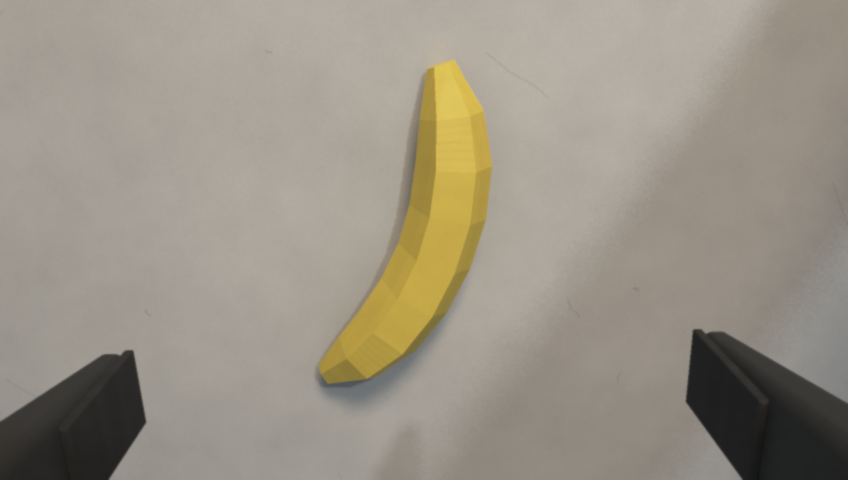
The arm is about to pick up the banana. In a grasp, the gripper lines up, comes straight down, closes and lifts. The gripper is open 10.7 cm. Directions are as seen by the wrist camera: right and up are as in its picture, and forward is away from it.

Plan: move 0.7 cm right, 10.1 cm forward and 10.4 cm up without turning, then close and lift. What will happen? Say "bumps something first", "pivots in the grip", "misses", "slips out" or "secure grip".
misses
